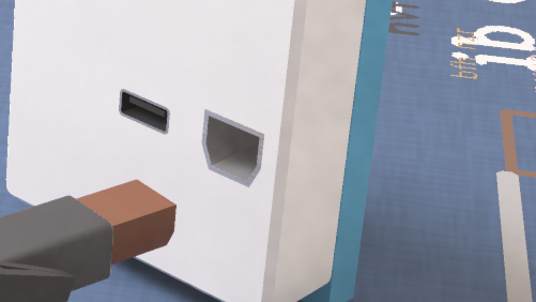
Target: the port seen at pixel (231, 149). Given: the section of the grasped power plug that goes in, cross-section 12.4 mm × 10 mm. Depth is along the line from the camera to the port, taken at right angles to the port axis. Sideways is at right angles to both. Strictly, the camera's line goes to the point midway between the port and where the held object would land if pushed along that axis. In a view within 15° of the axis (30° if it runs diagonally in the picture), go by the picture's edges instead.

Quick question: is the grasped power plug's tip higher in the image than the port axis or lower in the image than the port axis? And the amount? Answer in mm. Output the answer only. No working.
5 mm lower
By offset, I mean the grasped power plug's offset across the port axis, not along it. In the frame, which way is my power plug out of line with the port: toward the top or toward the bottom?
bottom
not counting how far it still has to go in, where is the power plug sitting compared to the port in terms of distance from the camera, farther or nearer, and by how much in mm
farther, 9 mm
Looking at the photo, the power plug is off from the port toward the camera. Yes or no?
No
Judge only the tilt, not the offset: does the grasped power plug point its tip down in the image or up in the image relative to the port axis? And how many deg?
6.4° down
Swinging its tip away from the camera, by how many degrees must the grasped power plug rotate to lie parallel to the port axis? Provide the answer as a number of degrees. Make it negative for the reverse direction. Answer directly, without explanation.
8.1
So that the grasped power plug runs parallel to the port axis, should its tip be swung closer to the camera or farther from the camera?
Farther
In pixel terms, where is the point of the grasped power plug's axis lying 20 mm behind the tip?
x=75, y=240
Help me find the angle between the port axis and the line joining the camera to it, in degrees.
43.3
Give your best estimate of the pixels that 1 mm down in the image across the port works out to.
5.0
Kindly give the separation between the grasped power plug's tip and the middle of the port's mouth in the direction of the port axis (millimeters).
18
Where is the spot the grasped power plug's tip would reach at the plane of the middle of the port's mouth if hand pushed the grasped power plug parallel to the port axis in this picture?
x=212, y=185
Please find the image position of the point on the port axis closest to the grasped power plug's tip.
x=174, y=177
